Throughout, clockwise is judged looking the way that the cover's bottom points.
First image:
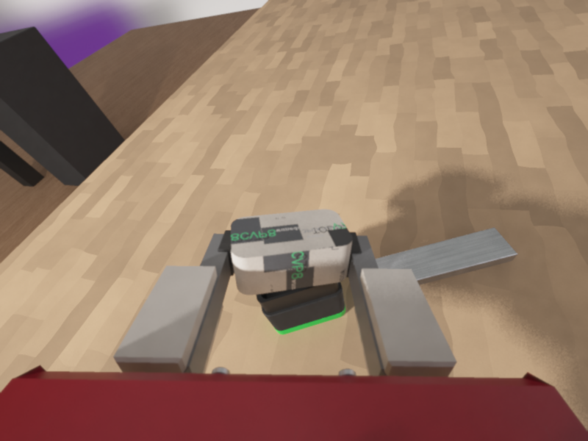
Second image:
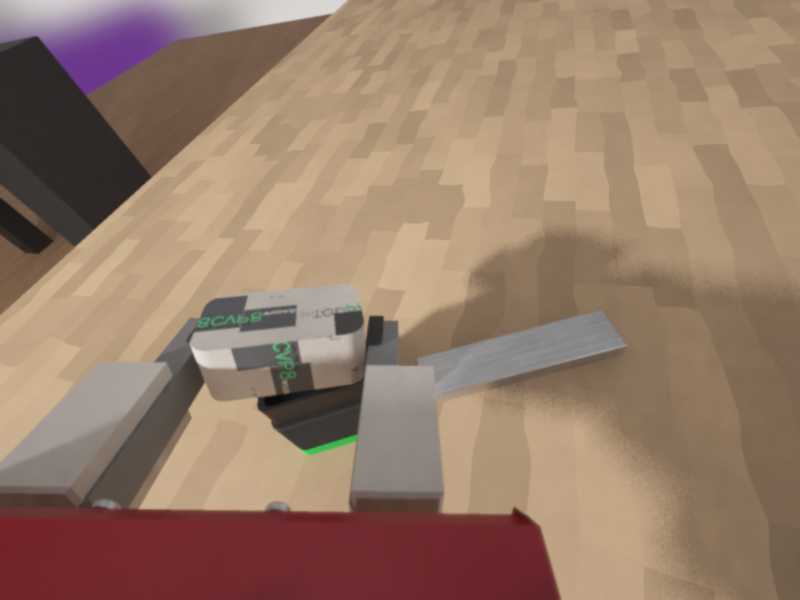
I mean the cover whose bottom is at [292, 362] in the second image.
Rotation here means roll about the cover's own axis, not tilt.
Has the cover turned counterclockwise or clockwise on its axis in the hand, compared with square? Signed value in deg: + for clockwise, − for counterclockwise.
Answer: -12

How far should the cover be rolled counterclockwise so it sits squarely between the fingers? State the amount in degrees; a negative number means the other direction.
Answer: -12

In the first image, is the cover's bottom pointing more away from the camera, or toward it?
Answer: Away
